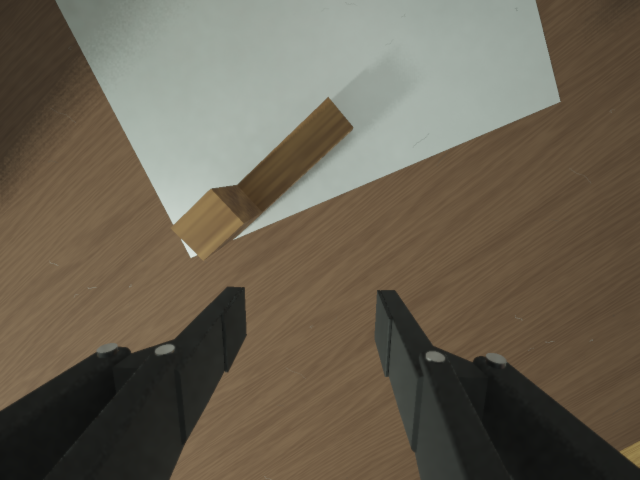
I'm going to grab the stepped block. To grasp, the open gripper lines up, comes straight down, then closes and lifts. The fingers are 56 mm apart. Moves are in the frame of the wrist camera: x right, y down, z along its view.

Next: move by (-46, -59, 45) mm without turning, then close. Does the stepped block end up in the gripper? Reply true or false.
false
